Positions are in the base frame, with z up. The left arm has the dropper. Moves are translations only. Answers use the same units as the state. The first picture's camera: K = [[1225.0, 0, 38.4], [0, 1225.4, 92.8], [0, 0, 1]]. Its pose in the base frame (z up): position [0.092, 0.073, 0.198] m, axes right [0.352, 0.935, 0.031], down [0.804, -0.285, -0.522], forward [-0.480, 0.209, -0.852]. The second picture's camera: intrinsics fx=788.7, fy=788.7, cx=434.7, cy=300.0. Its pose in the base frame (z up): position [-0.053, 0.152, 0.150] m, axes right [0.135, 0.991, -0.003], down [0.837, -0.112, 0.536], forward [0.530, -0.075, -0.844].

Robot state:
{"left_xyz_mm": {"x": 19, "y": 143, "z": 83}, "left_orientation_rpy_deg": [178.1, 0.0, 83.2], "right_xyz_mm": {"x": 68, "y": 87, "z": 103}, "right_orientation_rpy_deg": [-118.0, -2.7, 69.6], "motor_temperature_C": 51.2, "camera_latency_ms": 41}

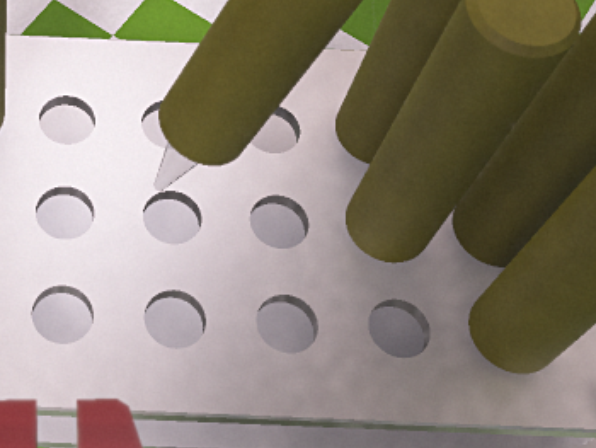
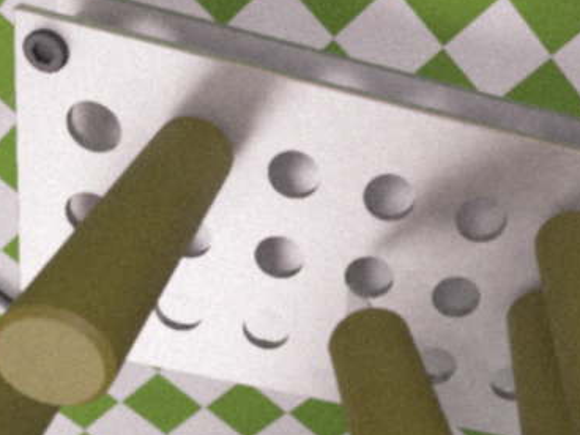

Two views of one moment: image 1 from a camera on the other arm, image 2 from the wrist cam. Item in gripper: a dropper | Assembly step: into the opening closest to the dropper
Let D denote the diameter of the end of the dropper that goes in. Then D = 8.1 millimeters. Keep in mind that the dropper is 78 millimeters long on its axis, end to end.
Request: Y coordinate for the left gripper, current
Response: 143 mm
